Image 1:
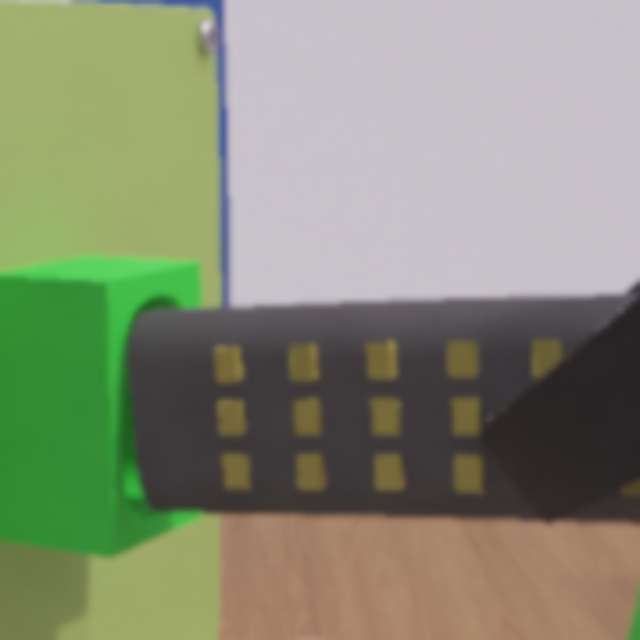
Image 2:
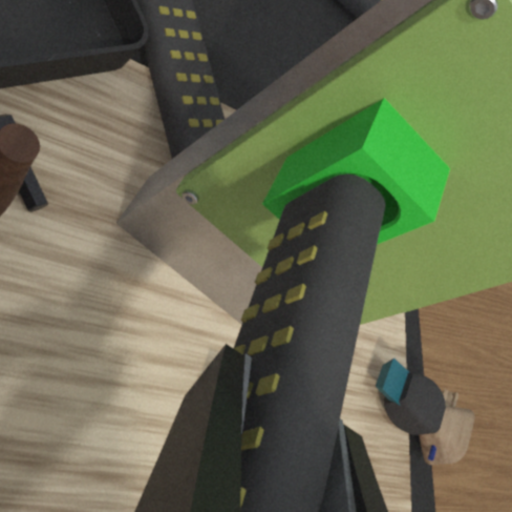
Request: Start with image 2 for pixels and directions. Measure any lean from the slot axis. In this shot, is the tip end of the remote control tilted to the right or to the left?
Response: It's tilted to the left.

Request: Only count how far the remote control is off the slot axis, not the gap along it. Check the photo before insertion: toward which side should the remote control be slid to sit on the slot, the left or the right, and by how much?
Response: The right, 3.2 mm

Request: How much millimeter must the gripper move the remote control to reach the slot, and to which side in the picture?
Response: 3.2 mm to the right

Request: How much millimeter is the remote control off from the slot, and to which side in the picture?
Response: 3.2 mm to the left

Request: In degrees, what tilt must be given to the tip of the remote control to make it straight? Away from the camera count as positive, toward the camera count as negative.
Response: -4°

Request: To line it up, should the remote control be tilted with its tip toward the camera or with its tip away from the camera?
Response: Tilt it 4° with its tip toward the camera.

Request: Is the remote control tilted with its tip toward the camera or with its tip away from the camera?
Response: It's tilted 4° with its tip away from the camera.

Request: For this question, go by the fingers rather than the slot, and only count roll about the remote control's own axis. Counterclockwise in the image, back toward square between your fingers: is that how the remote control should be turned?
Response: Yes

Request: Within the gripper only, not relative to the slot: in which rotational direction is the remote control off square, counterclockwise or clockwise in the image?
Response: Clockwise

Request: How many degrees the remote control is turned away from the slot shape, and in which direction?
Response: 2° clockwise

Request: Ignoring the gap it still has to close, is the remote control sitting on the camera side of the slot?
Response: Yes

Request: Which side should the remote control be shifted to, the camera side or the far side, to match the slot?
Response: The far side, 1.8 mm.

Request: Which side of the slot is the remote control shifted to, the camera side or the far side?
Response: The camera side, 1.8 mm.
